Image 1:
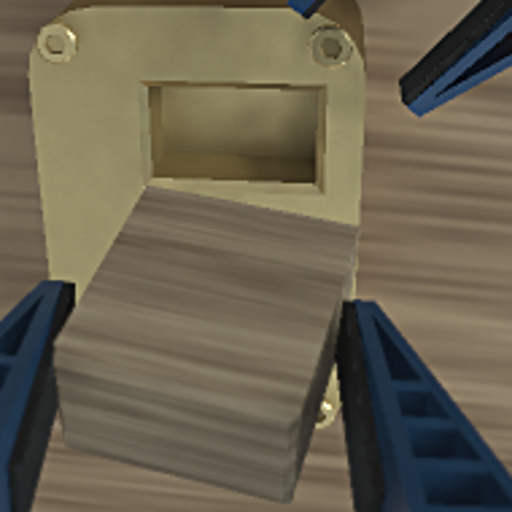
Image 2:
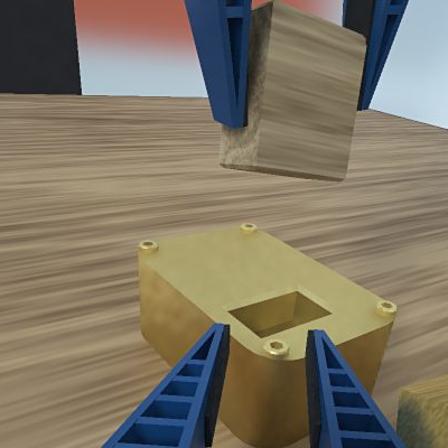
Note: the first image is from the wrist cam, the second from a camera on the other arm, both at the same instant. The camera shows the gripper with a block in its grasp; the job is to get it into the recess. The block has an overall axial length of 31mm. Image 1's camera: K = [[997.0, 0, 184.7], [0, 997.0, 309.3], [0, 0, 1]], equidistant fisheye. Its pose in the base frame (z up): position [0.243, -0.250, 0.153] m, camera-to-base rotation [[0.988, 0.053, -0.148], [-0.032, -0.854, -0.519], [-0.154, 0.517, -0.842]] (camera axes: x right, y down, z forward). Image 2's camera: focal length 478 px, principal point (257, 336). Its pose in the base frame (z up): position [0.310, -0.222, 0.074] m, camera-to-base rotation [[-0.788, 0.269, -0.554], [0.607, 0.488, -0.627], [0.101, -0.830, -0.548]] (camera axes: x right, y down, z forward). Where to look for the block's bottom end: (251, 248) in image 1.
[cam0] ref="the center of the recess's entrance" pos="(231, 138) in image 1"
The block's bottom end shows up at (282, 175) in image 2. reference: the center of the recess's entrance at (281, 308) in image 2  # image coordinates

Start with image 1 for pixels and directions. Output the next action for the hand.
Tilt the block's back end 7.1° right and 14.2° closer to the camera, pivoting on its leading end. Roll it 3.9° counterclockwise, as seen from its back end. Move the block 6.5 mm left and 2.4 mm farther from the camera. Then guide it straight in.

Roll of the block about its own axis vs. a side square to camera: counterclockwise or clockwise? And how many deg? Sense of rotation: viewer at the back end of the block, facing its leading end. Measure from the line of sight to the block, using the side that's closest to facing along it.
counterclockwise, 15.9°
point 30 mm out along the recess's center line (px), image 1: (206, 220)
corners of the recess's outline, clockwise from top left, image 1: (146, 89), (317, 93), (315, 187), (150, 181)
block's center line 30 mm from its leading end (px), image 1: (173, 429)
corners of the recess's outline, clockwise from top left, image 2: (227, 307), (298, 286), (334, 309), (262, 334)
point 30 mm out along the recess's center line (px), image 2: (296, 207)
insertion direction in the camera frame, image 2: [-0.10, 0.83, 0.55]
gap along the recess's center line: 38.8 mm
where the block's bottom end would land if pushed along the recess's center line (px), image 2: (264, 315)
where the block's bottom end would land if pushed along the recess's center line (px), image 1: (275, 135)

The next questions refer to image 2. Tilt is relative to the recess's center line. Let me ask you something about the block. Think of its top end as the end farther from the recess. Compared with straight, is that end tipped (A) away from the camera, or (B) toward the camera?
A

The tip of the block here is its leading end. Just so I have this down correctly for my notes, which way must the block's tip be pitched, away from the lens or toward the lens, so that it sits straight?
Away
